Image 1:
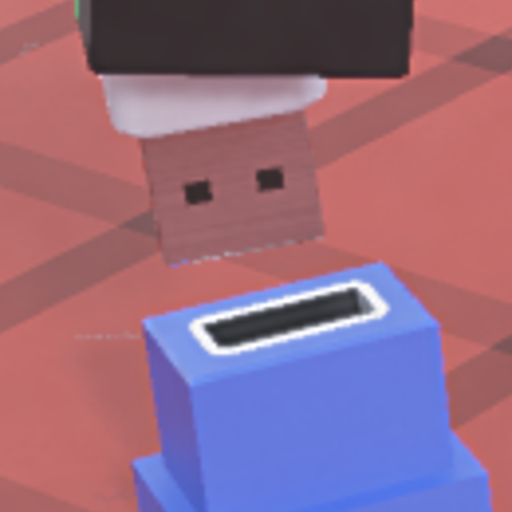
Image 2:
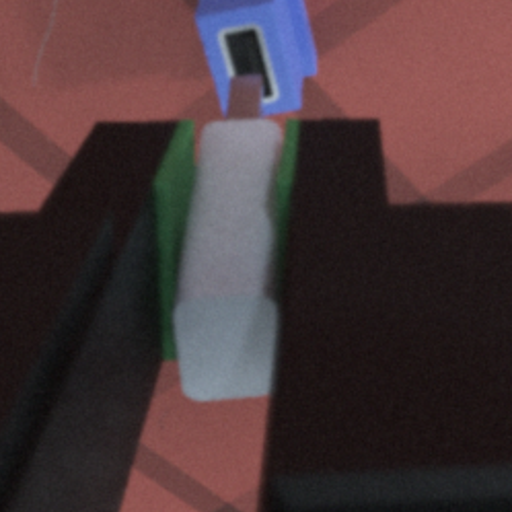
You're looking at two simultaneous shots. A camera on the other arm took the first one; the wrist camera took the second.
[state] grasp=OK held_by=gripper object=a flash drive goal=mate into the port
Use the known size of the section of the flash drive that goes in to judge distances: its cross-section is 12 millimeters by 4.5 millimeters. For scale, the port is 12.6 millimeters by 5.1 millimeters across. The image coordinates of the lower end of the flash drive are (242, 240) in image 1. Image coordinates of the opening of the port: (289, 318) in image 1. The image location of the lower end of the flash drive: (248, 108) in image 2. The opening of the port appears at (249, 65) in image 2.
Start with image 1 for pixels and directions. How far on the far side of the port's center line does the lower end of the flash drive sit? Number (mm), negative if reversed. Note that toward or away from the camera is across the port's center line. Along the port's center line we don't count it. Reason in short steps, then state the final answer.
Image 1: tip at (242, 240), port at (289, 318)
Image 2: tip at (248, 108), port at (249, 65)
Let g be the gap along the axis, d the offset away from image 1's camera, and s the offset to the right in image 1
s ≈ -2.7 mm
In image 1 it looks 6.2 mm out along the axis: 0.89 g + 0.45 d = 6.2
In image 2 it looks 0.9 mm across the axis (right is positive): -0.99 d - 0.11 s = 0.9
Solving: g = 7.3 mm, d = -0.6 mm
So: -0.6
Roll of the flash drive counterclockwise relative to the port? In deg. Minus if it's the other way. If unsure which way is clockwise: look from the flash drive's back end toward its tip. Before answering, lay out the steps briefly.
Across its tip, its midline runs from (161, 255) to (322, 225)
Matched to the port, that would run from (164, 261) to (318, 218)
So it's rolled about 11° clockwise
So: -11
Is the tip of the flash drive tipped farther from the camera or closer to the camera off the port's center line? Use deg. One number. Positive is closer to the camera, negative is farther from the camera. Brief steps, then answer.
If it were straight, the flash drive would be seen about 65° from end-on
It's seen about 62° from end-on
Its back end leans 65 - 62 = 3° closer to the camera, so its tip points farther from the camera
So: -3
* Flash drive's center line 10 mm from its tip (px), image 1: (220, 120)
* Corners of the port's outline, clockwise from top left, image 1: (199, 324), (356, 286), (379, 312), (219, 351)
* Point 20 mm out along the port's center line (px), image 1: (258, 76)
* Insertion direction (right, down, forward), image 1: [0.02, 0.88, 0.48]
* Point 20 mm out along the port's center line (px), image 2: (235, 148)
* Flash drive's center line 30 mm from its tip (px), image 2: (234, 273)
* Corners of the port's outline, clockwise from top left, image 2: (222, 33), (255, 27), (274, 96), (242, 102)
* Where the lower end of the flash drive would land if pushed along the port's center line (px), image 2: (252, 81)
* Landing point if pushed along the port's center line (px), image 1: (254, 326)
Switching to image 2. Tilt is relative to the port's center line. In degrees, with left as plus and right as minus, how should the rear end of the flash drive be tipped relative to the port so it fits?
+3°
